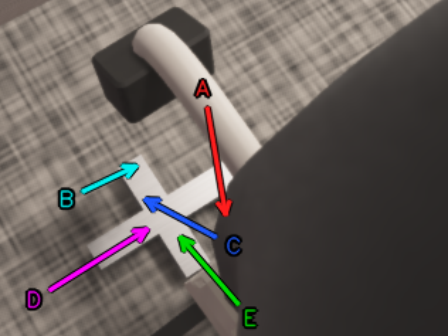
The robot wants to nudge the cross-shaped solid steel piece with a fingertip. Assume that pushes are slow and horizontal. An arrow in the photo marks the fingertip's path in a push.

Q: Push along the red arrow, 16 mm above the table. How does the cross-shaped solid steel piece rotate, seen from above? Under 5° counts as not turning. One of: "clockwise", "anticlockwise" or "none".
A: clockwise
